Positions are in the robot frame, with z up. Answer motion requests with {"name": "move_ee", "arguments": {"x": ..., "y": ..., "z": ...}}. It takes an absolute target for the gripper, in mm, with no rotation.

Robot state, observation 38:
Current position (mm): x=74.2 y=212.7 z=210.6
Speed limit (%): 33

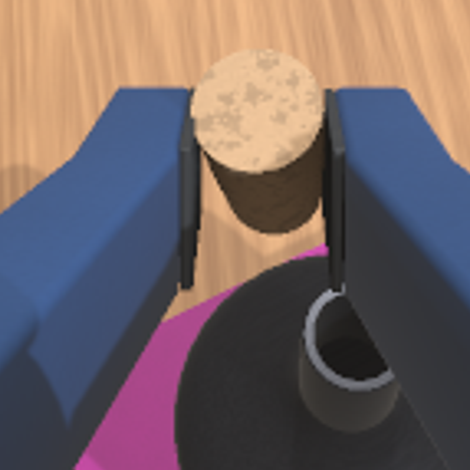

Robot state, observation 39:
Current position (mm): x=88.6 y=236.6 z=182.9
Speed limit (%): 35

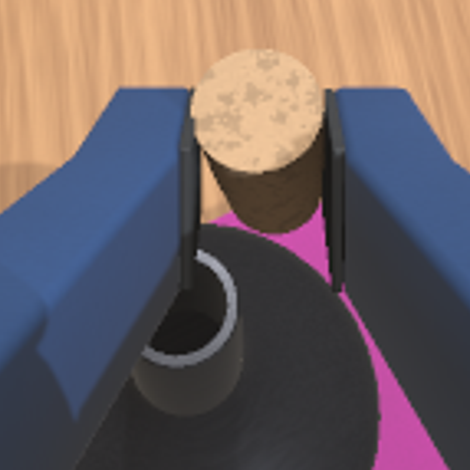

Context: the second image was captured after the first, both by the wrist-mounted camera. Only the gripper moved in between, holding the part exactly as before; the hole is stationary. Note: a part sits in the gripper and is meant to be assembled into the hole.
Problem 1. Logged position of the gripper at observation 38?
x=74.2 y=212.7 z=210.6
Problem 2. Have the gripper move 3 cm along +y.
{"name": "move_ee", "arguments": {"x": 88.6, "y": 266.6, "z": 182.9}}
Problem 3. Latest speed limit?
35%
